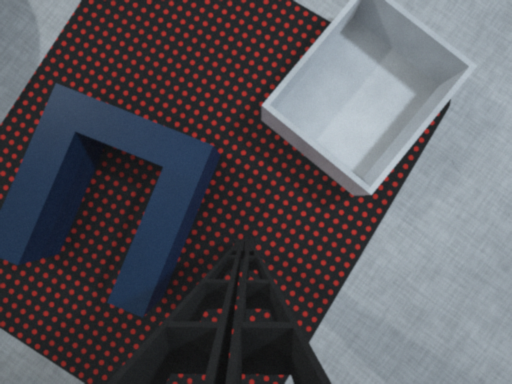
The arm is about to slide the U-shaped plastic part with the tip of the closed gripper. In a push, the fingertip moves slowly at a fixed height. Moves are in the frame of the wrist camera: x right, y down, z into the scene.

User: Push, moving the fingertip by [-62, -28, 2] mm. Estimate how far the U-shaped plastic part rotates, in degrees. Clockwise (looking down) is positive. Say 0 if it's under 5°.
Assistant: 0
